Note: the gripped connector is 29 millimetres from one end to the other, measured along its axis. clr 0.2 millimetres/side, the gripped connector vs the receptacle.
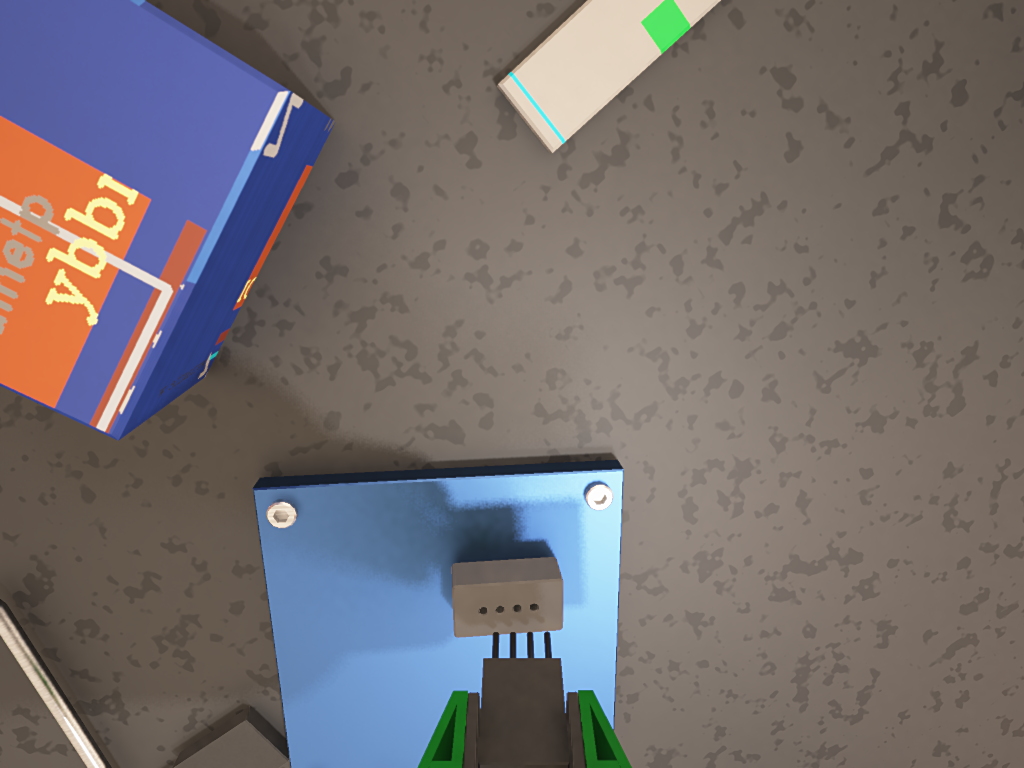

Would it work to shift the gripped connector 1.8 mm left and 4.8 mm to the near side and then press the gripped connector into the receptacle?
No. Swing the gripped connector's back end 6.5 degrees right and 8.3 degrees to the near side, pivoting on its tip. Then make that move, and push it straight in.
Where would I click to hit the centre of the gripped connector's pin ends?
(521, 634)
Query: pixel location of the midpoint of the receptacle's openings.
(508, 609)
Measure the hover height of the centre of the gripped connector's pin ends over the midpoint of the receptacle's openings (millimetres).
2.2 mm
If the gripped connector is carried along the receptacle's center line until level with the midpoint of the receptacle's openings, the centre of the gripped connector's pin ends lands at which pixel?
(520, 627)
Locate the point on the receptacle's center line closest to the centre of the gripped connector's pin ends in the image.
(509, 616)
